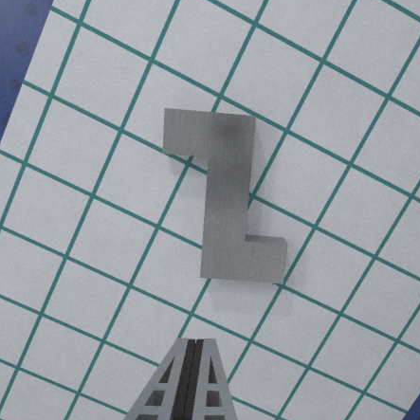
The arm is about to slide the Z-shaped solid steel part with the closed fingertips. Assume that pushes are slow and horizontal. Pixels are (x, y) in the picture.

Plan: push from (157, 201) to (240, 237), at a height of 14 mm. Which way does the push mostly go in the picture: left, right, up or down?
right

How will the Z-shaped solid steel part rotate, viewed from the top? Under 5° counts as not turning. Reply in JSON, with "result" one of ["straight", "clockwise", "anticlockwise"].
{"result": "anticlockwise"}
